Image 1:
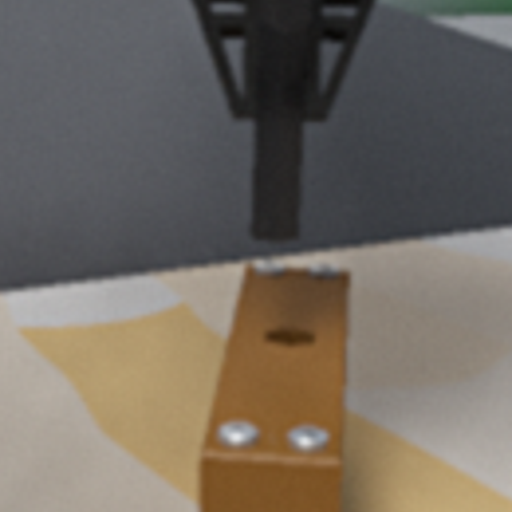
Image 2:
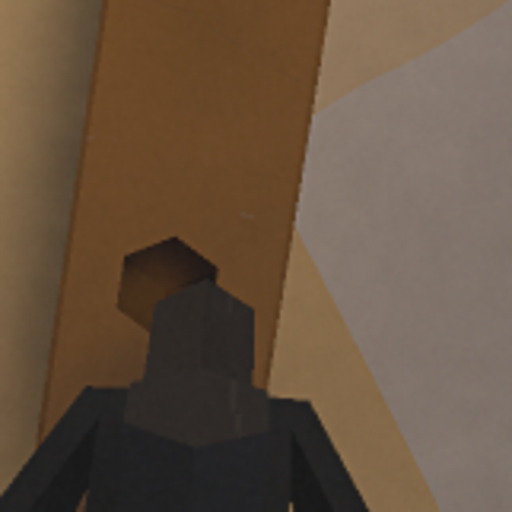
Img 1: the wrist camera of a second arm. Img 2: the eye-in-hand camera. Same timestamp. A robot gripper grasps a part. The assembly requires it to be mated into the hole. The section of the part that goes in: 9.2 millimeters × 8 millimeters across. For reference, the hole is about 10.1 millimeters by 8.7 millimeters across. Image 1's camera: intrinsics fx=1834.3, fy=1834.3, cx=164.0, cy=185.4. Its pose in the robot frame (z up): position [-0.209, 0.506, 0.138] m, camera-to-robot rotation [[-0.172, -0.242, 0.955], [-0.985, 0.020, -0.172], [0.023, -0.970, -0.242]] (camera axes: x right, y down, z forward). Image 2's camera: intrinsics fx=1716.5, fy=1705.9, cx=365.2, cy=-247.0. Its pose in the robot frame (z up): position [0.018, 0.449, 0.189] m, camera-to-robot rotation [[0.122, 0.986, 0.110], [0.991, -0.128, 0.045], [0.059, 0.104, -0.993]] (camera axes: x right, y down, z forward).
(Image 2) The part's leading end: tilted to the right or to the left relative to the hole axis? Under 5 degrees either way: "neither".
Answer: neither
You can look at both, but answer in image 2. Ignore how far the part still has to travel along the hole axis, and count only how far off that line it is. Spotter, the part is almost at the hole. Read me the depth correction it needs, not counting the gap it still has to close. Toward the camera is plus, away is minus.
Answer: -5.1 mm
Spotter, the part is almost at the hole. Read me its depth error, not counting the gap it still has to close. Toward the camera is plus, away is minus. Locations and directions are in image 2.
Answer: +5.1 mm
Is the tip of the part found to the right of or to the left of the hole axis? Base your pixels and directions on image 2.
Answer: right
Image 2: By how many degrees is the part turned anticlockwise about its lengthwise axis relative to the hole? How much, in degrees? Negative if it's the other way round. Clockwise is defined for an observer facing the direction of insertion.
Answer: +4
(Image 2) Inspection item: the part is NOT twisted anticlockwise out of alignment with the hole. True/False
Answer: False
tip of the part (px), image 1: (274, 236)
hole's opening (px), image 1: (290, 337)
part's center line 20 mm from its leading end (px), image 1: (279, 118)
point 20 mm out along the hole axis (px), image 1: (294, 224)
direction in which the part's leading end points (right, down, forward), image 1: [-0.02, 0.97, 0.24]
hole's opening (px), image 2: (167, 288)
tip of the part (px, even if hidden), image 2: (202, 330)
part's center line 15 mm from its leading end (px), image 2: (194, 421)
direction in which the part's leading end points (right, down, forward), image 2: [-0.06, -0.10, 0.99]
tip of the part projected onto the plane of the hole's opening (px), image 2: (210, 238)
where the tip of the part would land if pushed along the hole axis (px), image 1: (270, 345)
